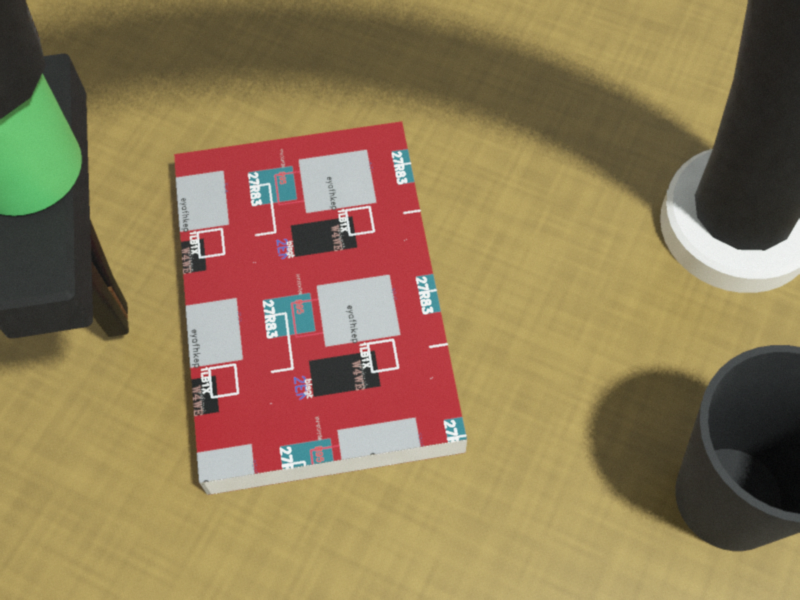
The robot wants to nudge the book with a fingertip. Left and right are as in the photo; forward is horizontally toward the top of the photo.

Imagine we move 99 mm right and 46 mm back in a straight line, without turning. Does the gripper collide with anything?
Yes.
